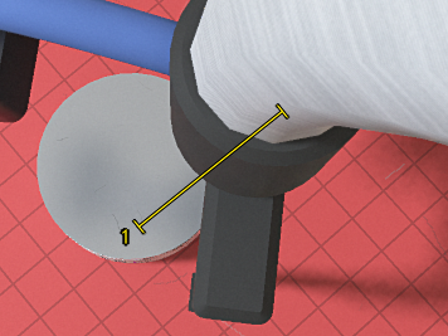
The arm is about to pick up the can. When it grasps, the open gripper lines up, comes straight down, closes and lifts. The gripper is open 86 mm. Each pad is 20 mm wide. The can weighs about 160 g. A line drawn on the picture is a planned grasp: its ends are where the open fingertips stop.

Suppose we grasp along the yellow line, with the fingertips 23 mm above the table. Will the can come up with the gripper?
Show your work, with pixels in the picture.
Open fingertips: (139, 226) and (282, 111)
Way in: a finger hits the can at (124, 207).
Answer: No.
